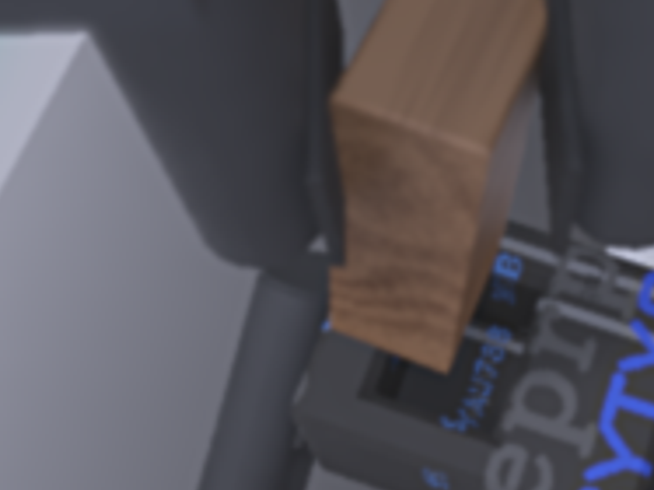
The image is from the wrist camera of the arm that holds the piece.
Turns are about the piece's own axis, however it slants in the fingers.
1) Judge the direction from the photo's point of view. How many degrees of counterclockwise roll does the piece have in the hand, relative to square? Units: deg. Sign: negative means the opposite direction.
-23
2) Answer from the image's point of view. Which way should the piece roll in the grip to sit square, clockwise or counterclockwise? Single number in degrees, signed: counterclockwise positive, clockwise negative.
23
